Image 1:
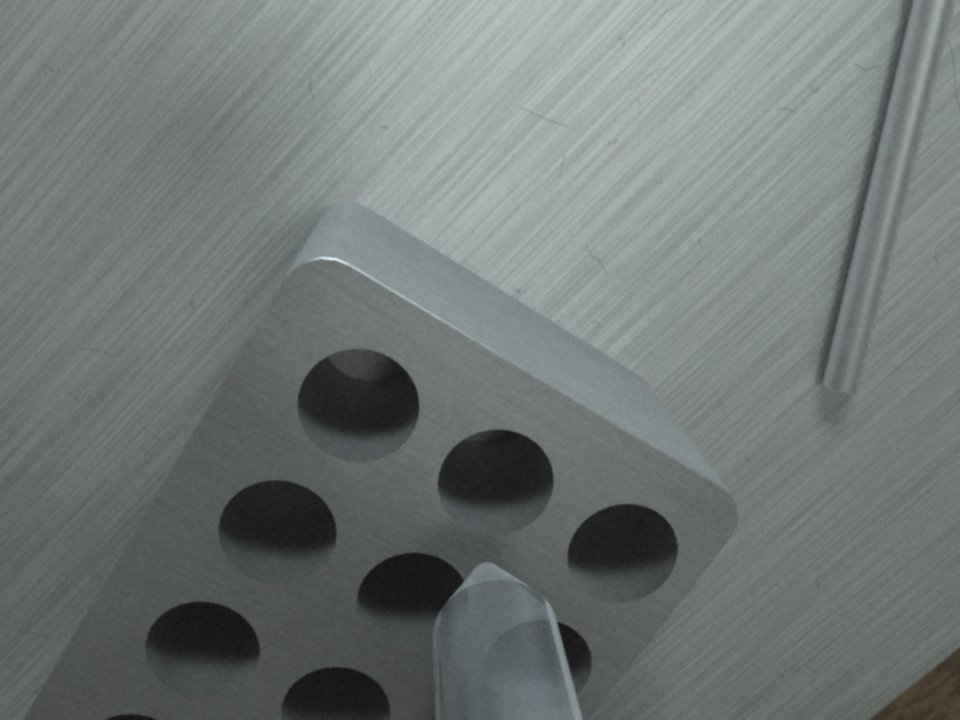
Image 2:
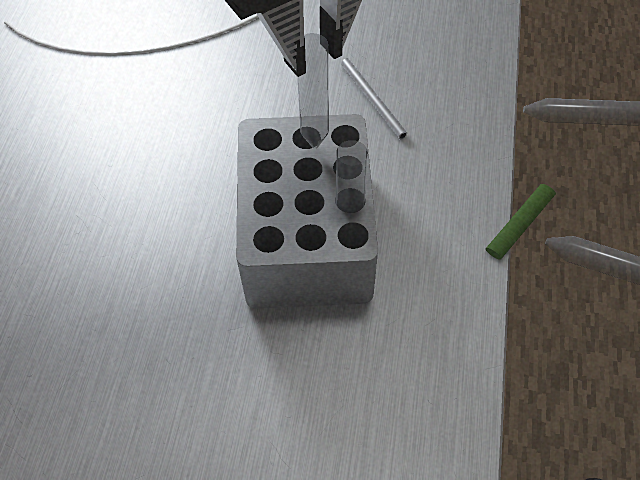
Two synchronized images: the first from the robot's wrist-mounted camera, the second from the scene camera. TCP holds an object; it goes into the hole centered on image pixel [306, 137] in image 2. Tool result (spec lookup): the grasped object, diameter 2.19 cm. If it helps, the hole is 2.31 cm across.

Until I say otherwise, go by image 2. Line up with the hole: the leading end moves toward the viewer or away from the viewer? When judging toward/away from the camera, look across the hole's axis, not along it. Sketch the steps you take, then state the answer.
Image 2: leading end at (315, 145), hole at (306, 137)
Image 1: leading end at (486, 574), hole at (495, 483)
Let g be the gap along the axis, d the offset away from image 2's camera, and s the offset to the right in image 2
s ≈ 6.6 mm
In image 2 it looks -6.5 mm out along the axis: 0.63 g + 0.78 d - 0.01 s = -6.5
In image 1 it looks 16.9 mm out along the axis: 0.44 g - 0.65 d + 0.62 s = 16.9
Solving: g = 7.7 mm, d = -14.5 mm
Answer: away

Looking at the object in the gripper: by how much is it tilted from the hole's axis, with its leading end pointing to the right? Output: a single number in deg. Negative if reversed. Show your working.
Leading end at (315, 145)
50 mm back along its center line: (313, 103)
If it were straight, that would be at (313, 103)
The difference has a component of 0.0 px to the right
At about 1.37 px/mm, that's 0.0 / 1.37 = 0.0 mm
Its rear end leans asin(0.0 / 50) = 0° that way
Answer: 0

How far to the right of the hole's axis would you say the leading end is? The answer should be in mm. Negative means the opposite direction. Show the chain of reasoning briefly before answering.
Leading end at (315, 145), hole at (306, 137)
Gap along the axis ≈ 7.7 mm
Pushed straight in, it lands at (315, 151)
Its miss has a component of 8.3 px to the right
Scale that way ≈ 1.25 px/mm
Offset = 8.3 / 1.25 = 6.6 mm
Answer: 6.6
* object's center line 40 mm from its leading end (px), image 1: (507, 713)
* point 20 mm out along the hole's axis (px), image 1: (506, 532)
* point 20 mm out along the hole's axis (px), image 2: (305, 121)
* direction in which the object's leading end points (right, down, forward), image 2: [0.01, 0.52, 0.86]
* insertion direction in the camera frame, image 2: [0.01, 0.52, 0.86]
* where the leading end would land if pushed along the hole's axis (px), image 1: (483, 554)
